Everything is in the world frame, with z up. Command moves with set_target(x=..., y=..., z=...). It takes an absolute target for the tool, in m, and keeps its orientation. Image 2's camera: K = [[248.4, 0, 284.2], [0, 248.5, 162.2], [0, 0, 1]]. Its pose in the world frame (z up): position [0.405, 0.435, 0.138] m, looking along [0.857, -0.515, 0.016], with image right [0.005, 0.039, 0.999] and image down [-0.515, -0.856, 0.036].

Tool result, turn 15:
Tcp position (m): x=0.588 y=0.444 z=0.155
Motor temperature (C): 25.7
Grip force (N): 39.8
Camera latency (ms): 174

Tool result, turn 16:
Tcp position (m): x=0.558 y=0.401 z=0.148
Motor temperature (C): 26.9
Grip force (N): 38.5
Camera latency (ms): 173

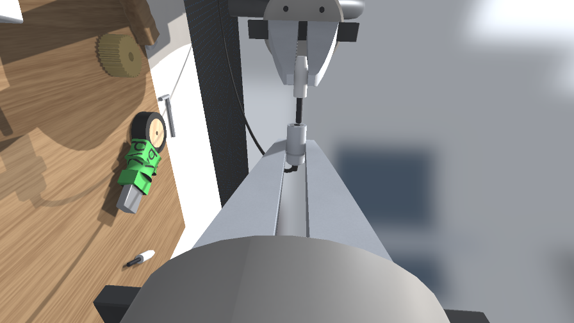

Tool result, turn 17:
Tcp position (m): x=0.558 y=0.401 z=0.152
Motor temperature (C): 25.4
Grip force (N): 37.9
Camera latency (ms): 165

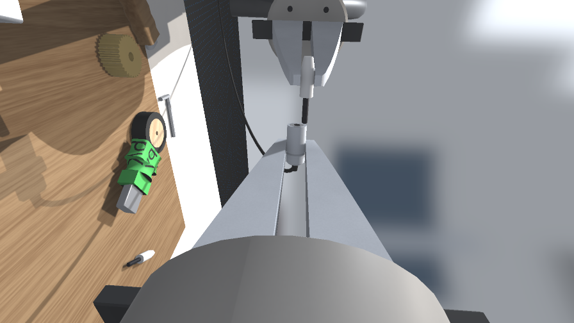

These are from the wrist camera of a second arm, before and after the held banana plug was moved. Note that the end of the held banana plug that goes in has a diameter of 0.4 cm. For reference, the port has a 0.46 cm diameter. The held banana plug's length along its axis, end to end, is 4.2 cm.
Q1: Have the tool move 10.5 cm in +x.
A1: set_target(x=0.663, y=0.401, z=0.152)
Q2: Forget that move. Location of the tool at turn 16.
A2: x=0.558 y=0.401 z=0.148
